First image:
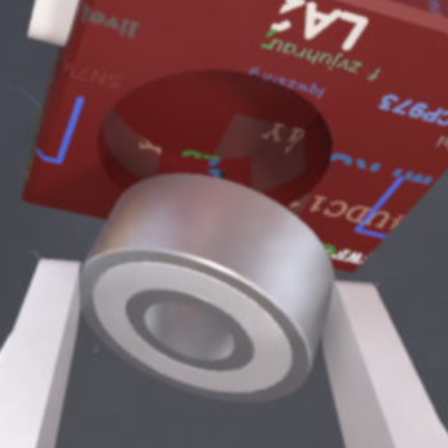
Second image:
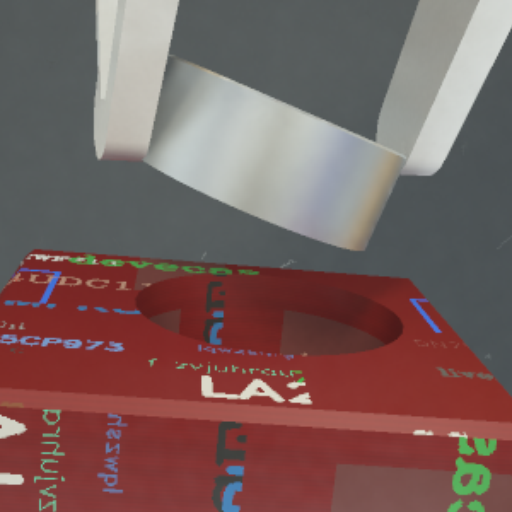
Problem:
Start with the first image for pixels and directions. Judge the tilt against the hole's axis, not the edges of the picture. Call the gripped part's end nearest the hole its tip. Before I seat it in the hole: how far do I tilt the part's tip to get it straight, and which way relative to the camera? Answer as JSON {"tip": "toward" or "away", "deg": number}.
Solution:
{"tip": "toward", "deg": 3.8}
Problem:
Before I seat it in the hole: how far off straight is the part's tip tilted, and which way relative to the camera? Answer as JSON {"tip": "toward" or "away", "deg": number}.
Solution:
{"tip": "away", "deg": 3.8}
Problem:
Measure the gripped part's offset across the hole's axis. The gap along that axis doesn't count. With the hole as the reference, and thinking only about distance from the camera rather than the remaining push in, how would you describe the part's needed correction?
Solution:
Closer to the camera
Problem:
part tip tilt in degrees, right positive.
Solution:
17.7
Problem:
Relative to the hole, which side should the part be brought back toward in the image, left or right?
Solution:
Left
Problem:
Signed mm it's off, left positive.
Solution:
-1 mm
